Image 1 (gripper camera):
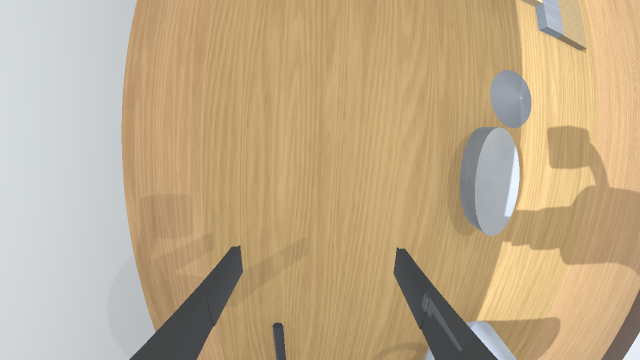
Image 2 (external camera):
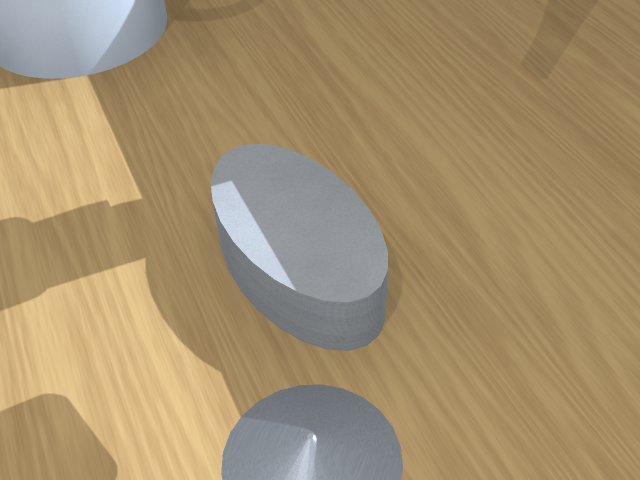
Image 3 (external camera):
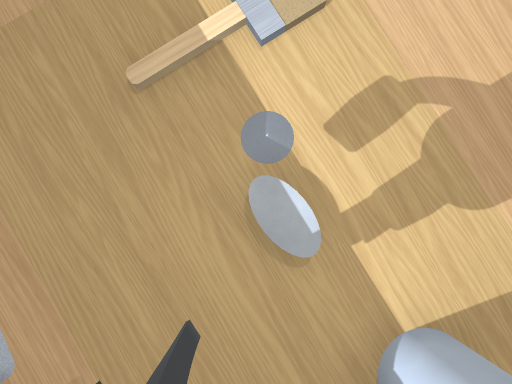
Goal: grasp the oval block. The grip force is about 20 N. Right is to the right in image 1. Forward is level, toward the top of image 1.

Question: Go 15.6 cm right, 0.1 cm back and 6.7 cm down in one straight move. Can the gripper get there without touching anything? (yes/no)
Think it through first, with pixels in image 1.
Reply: Path of the gripper's tip: [318, 261] to [511, 210]
Height above the table: 8.3 cm to 1.6 cm
After 15.9 cm, a finger hits the oval block at [475, 206].
Answer: no
